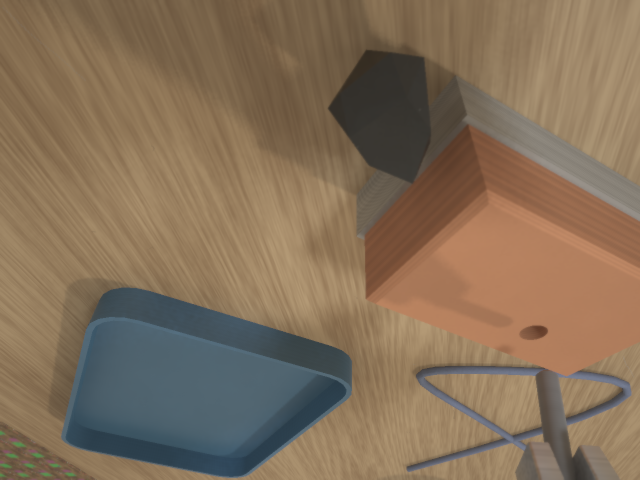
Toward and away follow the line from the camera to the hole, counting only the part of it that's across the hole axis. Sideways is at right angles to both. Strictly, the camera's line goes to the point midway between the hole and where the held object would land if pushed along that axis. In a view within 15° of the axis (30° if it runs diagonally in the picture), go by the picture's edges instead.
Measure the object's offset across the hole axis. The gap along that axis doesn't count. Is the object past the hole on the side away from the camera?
Yes

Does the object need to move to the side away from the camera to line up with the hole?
No

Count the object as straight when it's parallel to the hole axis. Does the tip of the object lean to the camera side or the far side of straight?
It leans to the far side, by 7°.

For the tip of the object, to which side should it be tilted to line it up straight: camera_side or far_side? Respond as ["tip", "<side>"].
["tip", "camera_side"]

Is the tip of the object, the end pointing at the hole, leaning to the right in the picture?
Yes

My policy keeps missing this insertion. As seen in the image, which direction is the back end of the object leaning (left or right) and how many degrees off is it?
Left, 7 degrees
